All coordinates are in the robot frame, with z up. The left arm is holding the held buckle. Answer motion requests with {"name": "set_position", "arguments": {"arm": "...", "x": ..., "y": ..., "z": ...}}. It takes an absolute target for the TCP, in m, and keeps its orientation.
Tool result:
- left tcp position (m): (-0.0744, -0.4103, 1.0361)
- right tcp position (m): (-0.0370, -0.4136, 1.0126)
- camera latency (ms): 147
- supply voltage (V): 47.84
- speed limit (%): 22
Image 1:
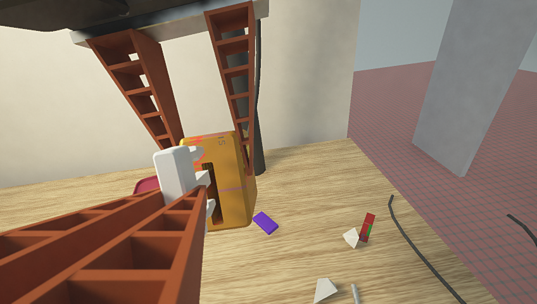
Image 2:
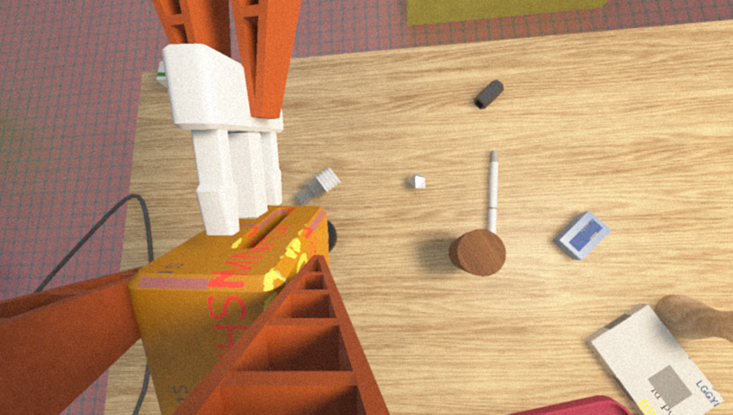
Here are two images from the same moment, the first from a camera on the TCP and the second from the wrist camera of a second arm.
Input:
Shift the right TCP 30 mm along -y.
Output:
{"name": "set_position", "arguments": {"arm": "right", "x": -0.0370, "y": -0.4436, "z": 1.0126}}
